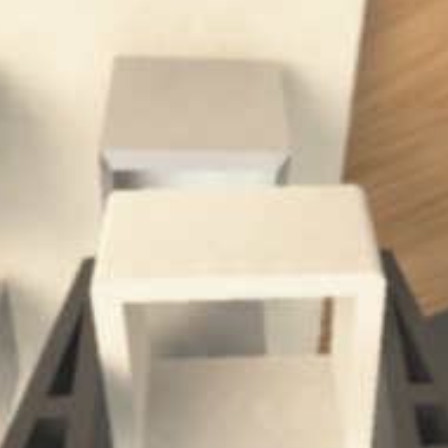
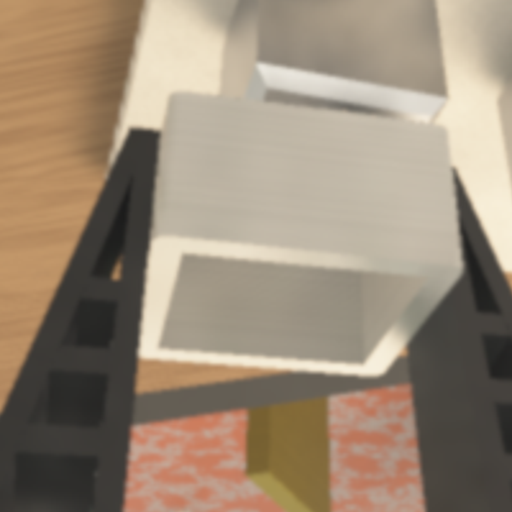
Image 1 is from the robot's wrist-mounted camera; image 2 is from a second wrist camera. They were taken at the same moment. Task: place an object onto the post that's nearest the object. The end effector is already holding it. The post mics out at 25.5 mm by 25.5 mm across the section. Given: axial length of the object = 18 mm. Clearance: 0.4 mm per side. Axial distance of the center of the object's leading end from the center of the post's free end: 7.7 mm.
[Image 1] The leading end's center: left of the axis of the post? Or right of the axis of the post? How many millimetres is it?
6 mm right
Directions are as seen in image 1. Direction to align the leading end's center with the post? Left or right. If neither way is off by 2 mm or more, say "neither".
left
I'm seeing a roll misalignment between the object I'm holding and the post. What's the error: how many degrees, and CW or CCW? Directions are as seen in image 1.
3.4° CCW
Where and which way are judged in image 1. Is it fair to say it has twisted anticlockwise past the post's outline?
Yes
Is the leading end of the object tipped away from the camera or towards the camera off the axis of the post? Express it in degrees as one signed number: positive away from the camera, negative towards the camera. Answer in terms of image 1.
+4.1
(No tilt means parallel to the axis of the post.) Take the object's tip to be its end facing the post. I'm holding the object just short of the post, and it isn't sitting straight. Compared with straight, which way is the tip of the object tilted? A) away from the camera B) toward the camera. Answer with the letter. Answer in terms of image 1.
A
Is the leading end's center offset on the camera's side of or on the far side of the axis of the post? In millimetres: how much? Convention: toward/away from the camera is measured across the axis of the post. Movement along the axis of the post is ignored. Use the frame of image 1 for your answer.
3 mm to the far side
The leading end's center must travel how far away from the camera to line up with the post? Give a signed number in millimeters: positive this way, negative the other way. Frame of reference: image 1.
-3
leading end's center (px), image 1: (239, 286)
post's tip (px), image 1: (193, 233)
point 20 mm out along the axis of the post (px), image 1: (191, 337)
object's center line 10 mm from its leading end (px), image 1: (240, 336)
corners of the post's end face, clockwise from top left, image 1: (112, 169), (275, 173), (265, 290), (119, 288)
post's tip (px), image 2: (326, 152)
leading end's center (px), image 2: (285, 179)
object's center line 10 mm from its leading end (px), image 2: (284, 251)
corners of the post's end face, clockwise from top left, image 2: (267, 87), (430, 117), (375, 207), (229, 185)
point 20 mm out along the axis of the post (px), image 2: (329, 284)
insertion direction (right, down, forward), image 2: [-0.02, -0.77, 0.64]
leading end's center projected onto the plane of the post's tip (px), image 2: (286, 131)
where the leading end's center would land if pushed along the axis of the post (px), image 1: (237, 249)
